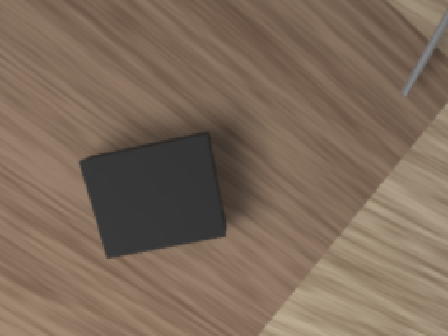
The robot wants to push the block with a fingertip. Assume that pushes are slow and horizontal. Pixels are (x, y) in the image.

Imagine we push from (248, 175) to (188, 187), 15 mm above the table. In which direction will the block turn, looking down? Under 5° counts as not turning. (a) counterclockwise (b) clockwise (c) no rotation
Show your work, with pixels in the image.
In the image, it goes mostly left.
The center of mass is at (157, 195).
The push's line passes through the center of mass.
Pushing left, through the center of mass, slides it with almost no turn.
Answer: c
